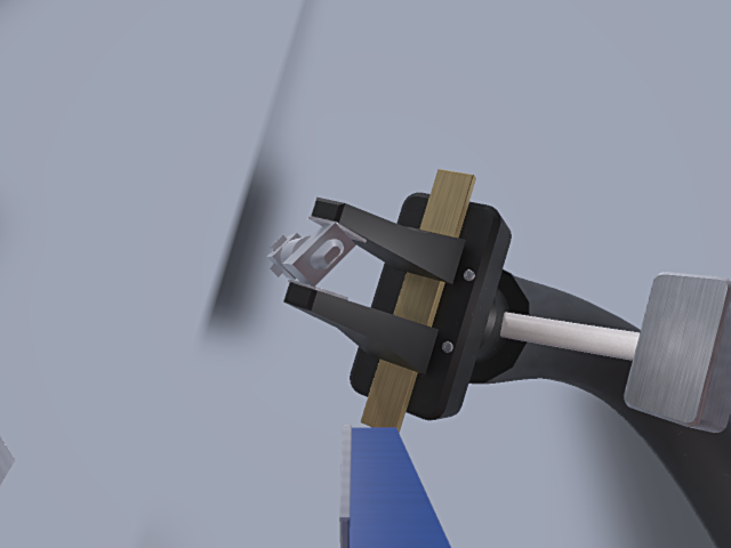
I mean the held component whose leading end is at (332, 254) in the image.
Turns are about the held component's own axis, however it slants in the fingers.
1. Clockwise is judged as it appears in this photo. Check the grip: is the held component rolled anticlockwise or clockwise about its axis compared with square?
clockwise
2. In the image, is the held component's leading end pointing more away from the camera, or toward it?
toward
